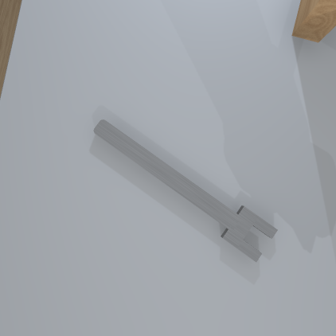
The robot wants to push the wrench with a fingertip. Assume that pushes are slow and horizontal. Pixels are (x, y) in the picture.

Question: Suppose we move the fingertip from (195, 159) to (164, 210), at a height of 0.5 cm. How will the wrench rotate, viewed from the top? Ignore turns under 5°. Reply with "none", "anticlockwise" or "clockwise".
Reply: anticlockwise
